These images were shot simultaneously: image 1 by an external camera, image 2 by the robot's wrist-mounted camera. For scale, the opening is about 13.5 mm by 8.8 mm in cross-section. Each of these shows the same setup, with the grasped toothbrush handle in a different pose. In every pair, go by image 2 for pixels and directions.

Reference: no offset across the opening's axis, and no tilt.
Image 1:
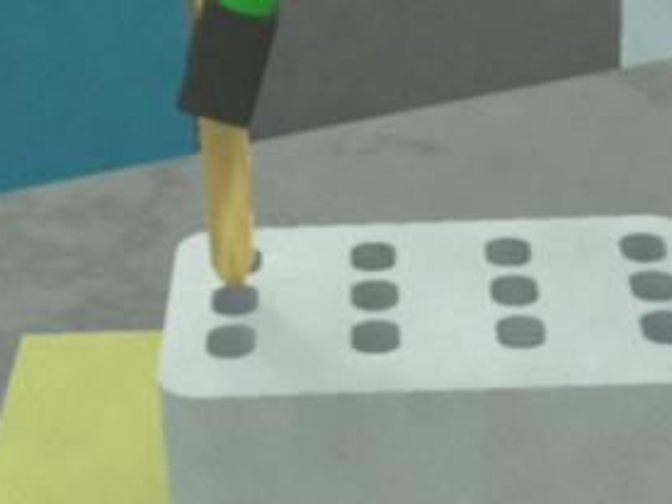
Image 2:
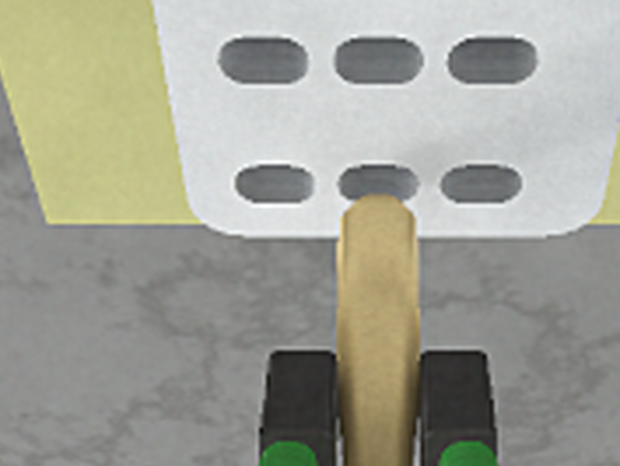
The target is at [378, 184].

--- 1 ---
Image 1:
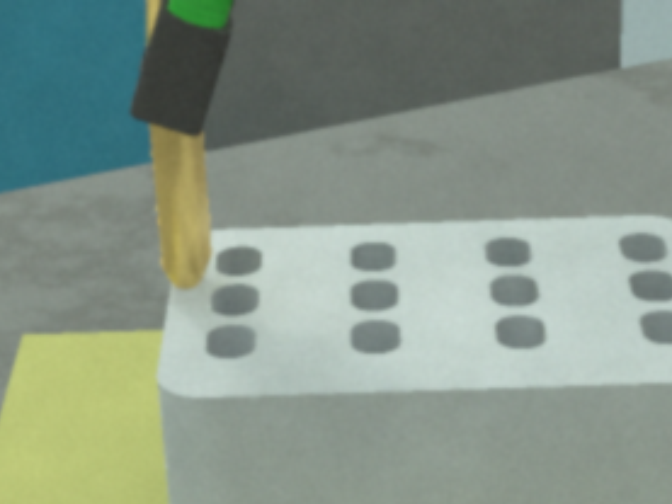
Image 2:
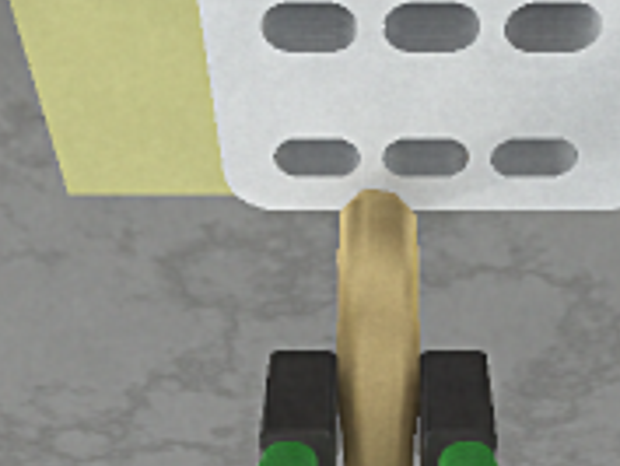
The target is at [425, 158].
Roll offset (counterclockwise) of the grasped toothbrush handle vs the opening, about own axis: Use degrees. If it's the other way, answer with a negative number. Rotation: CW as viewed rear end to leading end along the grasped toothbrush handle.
-14

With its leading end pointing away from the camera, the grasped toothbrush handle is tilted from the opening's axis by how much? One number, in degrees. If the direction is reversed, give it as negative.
0

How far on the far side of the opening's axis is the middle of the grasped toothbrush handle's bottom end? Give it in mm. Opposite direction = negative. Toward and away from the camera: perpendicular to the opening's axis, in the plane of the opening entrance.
8.6

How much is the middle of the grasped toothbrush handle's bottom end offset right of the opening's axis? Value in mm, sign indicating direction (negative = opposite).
-7.6

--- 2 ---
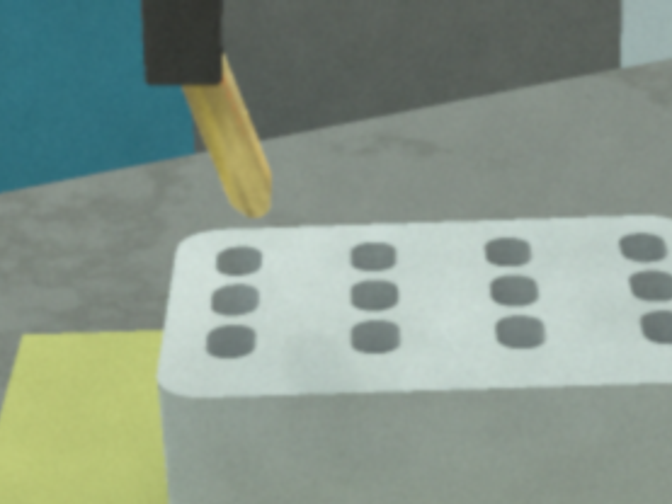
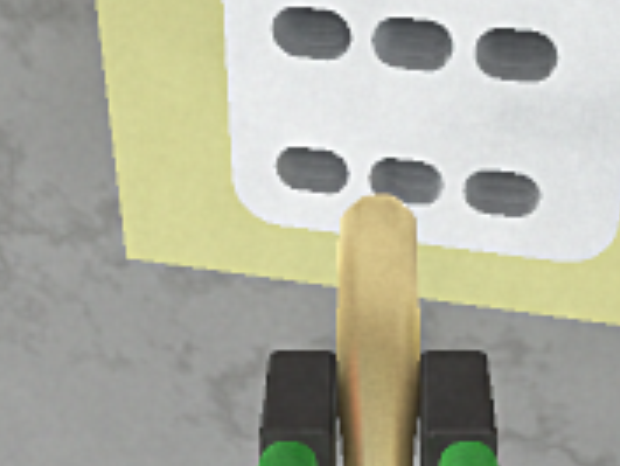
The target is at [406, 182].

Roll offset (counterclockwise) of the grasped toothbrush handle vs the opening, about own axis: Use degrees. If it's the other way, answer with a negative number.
0

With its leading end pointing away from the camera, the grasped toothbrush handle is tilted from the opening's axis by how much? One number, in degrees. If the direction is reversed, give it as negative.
-12

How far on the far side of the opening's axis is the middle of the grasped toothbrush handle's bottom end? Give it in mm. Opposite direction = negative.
-4.4

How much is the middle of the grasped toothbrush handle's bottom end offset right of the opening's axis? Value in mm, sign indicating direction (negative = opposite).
-3.0

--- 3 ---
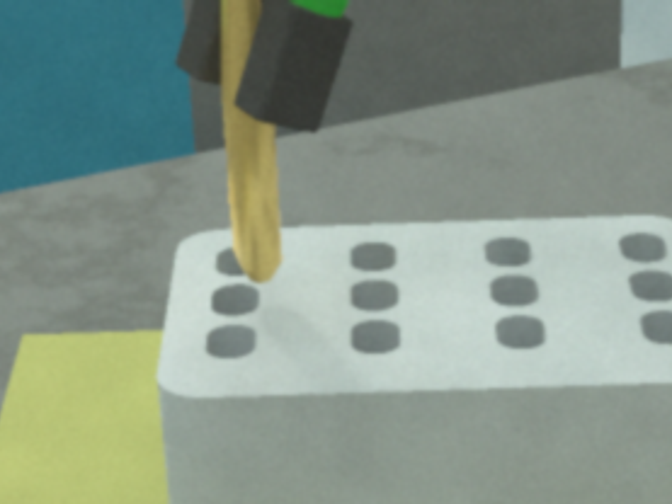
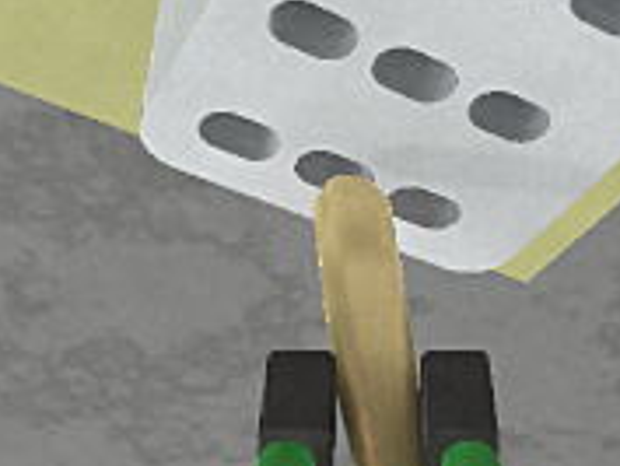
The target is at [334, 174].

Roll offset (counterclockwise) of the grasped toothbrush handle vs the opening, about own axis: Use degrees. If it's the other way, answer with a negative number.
15

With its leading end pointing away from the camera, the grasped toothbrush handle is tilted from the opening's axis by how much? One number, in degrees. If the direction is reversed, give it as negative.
-4

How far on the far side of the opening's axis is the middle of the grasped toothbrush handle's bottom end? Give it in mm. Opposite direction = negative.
-4.0

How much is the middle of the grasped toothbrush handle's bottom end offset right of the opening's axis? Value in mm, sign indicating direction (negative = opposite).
2.4

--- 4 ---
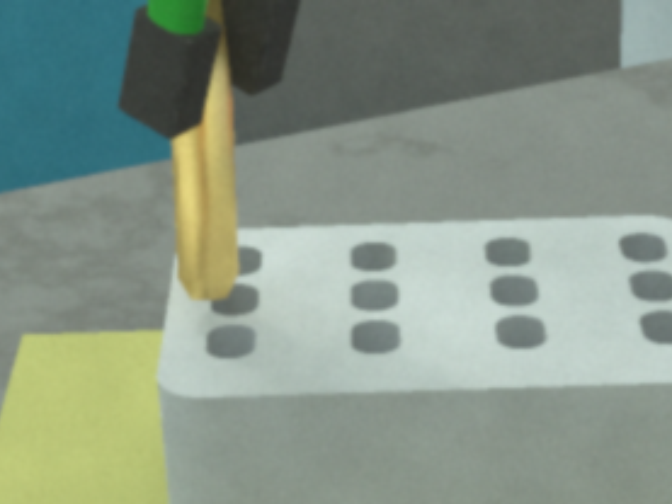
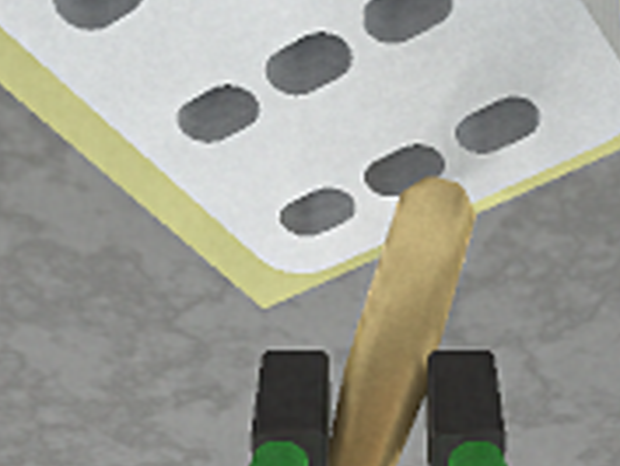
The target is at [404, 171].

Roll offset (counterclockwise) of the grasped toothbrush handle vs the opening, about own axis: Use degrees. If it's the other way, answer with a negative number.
-39

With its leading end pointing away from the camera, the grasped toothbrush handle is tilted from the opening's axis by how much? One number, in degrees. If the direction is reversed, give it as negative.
-9

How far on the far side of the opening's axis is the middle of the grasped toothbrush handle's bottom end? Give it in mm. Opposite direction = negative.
1.4

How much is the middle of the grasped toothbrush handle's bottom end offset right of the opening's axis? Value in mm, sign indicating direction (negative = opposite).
6.1

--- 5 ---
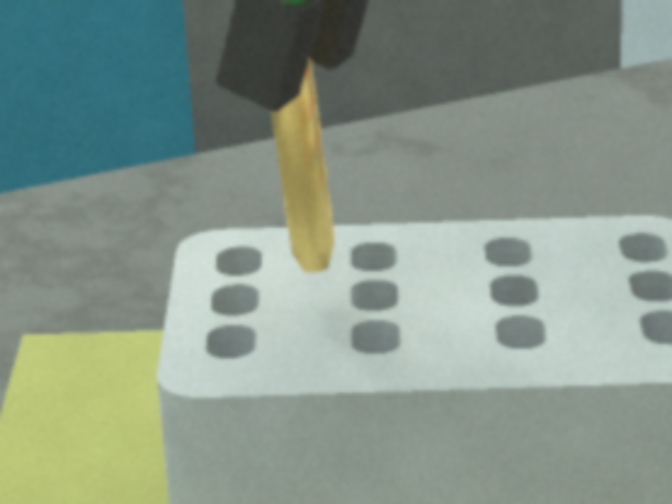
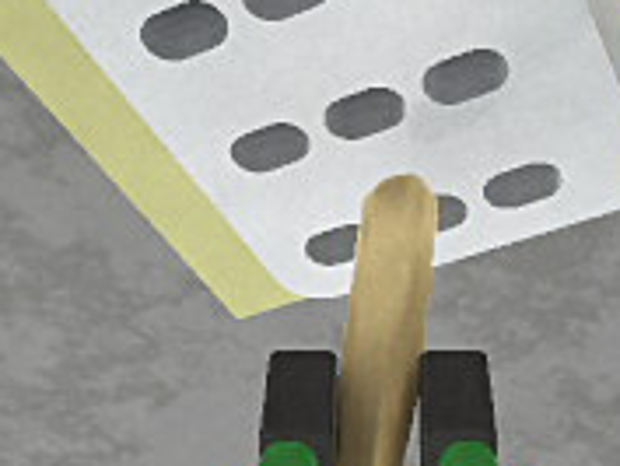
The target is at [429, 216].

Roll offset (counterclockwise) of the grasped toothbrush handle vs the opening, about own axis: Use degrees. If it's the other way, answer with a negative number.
-2

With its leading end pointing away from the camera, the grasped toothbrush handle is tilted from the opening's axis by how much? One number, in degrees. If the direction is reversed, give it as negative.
-9

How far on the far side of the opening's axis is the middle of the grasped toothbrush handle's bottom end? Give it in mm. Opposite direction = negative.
-14.5

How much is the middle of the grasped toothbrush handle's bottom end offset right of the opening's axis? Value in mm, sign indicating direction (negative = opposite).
-4.3
